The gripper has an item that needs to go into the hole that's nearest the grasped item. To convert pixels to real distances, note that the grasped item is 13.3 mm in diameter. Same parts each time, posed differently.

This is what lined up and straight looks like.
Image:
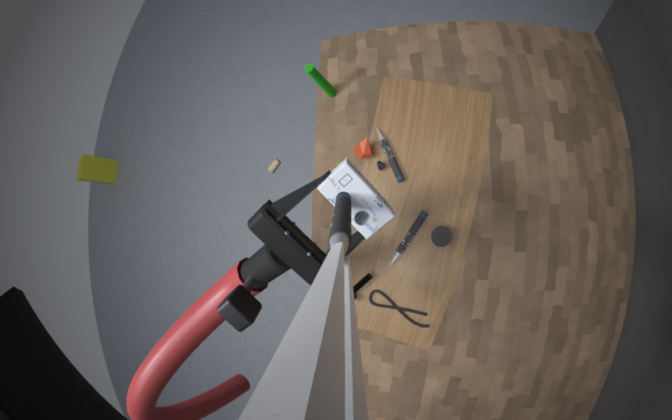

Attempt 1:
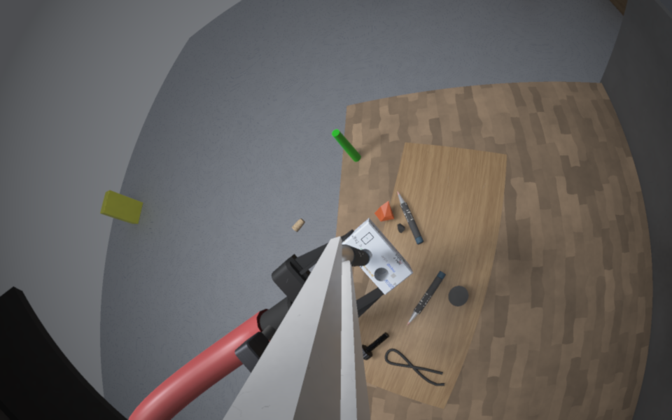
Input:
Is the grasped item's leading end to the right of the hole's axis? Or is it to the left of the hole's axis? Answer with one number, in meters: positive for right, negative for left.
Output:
-0.0019
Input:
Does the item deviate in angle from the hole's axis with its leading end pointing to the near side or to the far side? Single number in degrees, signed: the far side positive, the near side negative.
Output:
16
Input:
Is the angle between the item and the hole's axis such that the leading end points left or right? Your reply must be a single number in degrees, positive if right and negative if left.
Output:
7
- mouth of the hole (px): (365, 256)
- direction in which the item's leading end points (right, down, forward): [0.23, 0.20, 0.95]

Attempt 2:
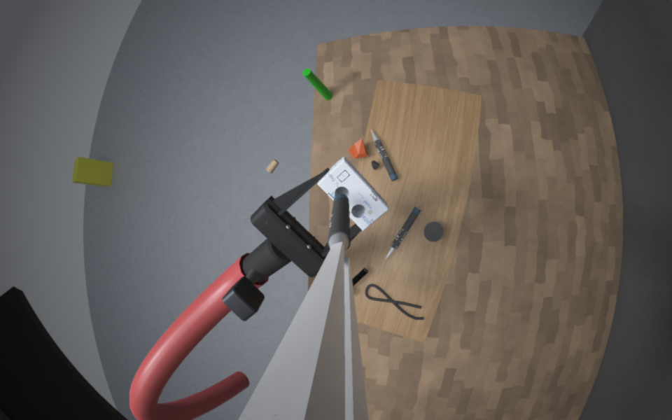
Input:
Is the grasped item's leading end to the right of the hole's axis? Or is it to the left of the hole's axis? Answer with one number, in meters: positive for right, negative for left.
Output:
-0.0002
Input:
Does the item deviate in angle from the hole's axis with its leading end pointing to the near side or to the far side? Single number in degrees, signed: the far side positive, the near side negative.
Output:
0
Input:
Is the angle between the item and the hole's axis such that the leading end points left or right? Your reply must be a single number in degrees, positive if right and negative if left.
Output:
0
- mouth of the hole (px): (341, 193)
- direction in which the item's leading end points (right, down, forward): [0.03, -0.32, 0.95]

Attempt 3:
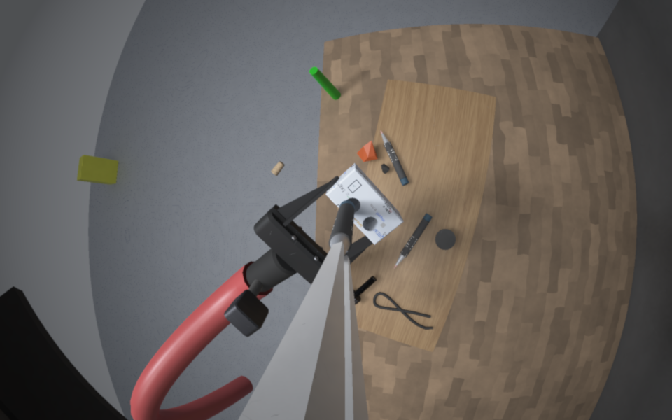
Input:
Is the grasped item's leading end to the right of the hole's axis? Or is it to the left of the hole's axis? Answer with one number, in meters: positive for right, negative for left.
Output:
-0.0046
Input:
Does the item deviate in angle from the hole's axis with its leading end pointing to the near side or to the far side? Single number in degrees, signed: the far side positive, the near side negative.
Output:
4
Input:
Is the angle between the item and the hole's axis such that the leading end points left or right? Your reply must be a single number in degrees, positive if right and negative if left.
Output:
2
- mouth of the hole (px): (352, 205)
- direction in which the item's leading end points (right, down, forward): [0.09, -0.26, 0.96]

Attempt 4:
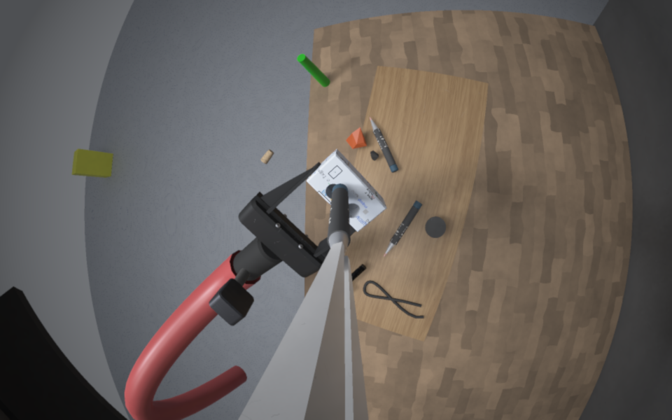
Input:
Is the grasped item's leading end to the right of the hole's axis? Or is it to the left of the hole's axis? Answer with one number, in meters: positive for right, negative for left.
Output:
0.0055
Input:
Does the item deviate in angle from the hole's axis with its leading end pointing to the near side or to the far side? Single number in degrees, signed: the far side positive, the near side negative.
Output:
-3
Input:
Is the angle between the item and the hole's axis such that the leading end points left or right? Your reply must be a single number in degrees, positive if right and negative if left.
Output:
-1
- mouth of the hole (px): (333, 191)
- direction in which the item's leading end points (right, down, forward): [0.02, -0.41, 0.91]
